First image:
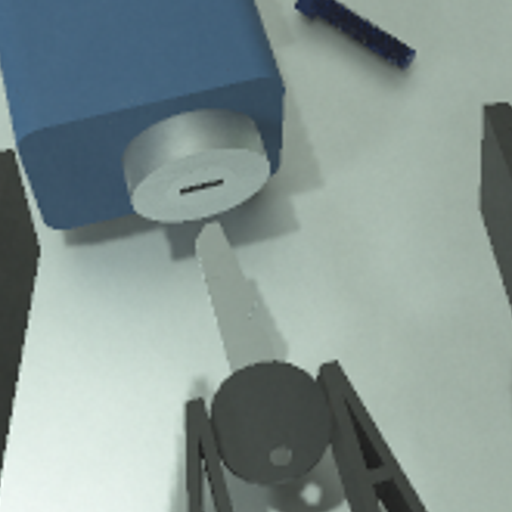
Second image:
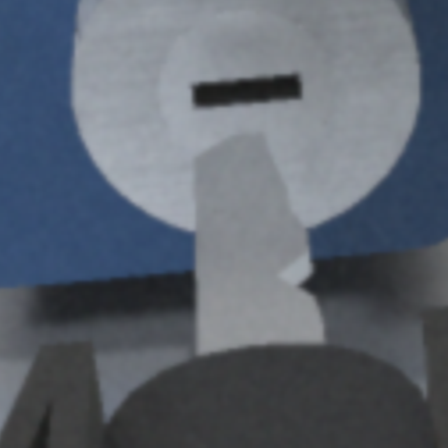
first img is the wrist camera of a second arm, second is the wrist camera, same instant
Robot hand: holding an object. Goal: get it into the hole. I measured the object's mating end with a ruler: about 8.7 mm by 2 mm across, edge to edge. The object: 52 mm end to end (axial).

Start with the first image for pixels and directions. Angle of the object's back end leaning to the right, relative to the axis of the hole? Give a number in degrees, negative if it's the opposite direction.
+0.2

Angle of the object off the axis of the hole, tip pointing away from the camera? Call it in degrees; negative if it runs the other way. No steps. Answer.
+0.1

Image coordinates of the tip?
[212, 224]

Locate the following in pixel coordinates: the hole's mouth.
[201, 186]

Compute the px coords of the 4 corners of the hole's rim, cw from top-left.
[179, 189], [223, 178], [223, 184], [180, 194]

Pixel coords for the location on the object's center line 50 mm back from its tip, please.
[284, 471]

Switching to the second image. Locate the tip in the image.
[249, 144]

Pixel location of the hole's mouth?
[246, 91]

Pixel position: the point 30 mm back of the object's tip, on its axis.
[262, 362]

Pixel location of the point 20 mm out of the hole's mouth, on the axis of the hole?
[254, 217]

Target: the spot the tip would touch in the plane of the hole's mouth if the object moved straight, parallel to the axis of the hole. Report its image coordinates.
[245, 91]

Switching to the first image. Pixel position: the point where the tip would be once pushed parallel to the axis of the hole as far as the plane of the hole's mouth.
[201, 186]
